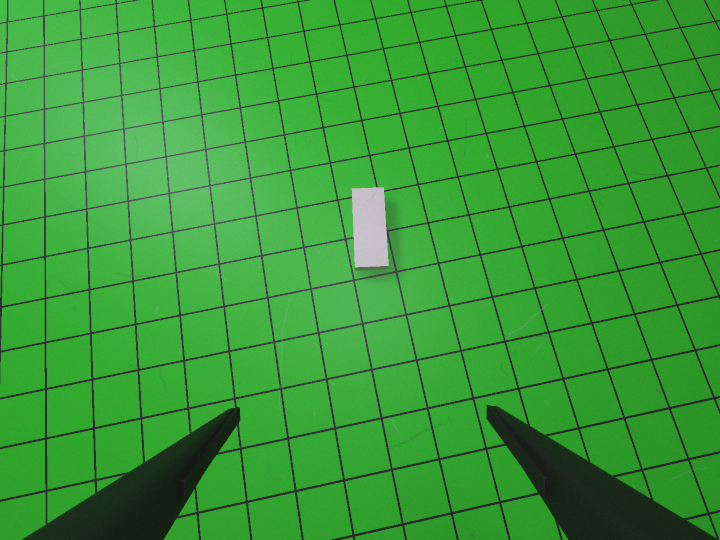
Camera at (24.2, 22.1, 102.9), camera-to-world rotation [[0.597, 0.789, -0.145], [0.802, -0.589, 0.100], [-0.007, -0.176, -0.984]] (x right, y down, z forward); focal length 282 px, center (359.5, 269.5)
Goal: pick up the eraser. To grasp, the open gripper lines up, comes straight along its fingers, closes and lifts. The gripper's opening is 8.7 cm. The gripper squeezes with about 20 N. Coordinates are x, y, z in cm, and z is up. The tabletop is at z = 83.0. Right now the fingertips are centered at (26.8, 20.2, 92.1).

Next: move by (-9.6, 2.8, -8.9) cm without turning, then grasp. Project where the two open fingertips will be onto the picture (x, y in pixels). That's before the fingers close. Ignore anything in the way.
(254, 234) and (373, 232)

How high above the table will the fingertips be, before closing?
0.2 cm

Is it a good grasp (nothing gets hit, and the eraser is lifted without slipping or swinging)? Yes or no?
No
